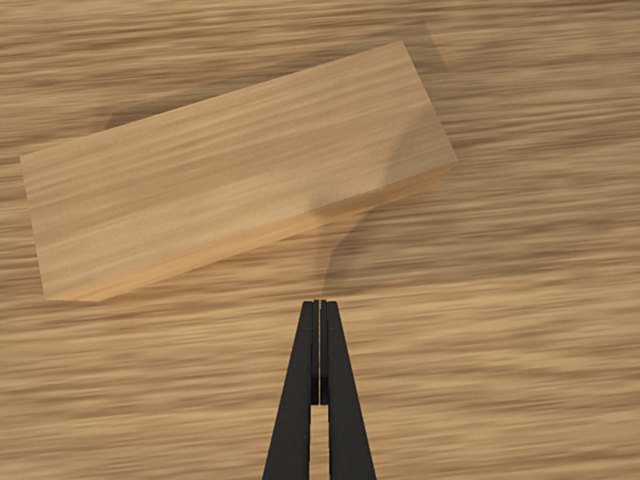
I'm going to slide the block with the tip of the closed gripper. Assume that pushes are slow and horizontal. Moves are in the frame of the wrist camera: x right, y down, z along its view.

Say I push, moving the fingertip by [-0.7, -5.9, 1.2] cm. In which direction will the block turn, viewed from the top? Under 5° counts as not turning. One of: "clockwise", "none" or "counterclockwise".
counterclockwise

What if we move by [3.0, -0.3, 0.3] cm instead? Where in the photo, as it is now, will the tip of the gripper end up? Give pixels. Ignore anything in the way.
[401, 301]
